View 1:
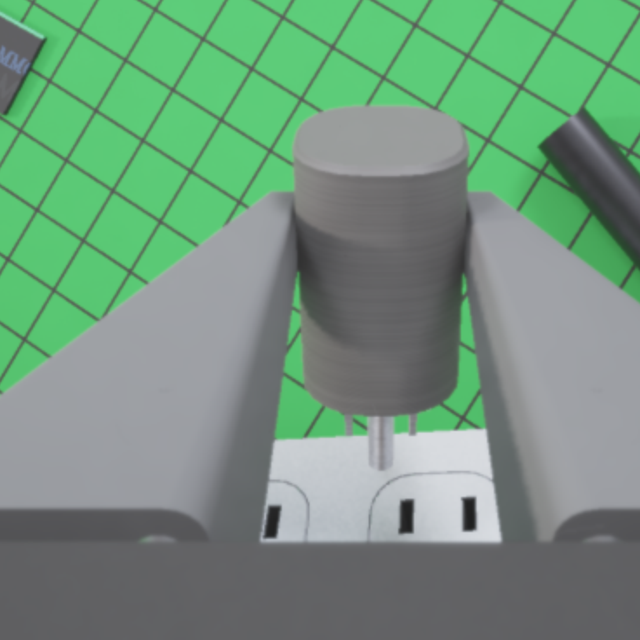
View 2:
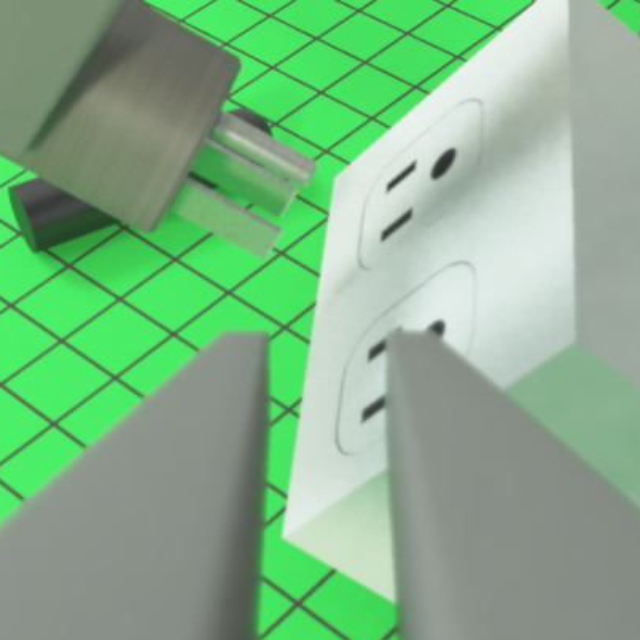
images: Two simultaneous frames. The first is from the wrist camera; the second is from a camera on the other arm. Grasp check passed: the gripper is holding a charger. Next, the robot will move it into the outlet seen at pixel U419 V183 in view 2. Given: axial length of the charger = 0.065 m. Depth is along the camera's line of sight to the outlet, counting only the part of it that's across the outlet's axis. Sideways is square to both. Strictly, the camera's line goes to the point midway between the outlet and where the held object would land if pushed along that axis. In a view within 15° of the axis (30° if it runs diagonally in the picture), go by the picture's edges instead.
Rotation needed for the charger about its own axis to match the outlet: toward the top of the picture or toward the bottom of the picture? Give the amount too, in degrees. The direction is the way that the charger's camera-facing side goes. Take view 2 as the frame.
Down, 4 deg
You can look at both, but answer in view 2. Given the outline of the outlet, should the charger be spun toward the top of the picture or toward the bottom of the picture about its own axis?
Down
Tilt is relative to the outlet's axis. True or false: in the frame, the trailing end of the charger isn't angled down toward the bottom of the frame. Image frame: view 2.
False
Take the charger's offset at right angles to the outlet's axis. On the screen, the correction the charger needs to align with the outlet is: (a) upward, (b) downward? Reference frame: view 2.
(a) upward
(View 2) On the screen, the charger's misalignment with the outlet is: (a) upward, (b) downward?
(b) downward
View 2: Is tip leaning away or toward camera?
toward
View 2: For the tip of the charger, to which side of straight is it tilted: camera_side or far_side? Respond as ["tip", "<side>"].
["tip", "camera_side"]
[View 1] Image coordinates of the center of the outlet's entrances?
(437,538)
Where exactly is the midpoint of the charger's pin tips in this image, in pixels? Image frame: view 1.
(380,443)
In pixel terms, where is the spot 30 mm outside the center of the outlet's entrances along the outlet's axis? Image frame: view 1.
(419,446)
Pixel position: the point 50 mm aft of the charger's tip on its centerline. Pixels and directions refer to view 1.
(380,214)
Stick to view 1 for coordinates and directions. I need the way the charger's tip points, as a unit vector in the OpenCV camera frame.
[0.00, 0.90, 0.44]
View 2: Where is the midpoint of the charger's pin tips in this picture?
(295,201)
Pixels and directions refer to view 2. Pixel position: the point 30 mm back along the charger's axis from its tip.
(131,112)
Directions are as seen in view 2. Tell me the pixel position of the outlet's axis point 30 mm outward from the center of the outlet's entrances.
(280,80)
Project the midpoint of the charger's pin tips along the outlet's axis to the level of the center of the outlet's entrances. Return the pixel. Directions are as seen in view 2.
(372,255)
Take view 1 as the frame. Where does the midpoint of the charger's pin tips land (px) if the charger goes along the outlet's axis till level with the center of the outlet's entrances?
(392,492)
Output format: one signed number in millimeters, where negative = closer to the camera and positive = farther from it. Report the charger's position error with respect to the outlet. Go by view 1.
12.7
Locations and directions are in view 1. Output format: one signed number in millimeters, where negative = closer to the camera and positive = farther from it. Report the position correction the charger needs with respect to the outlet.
-12.7
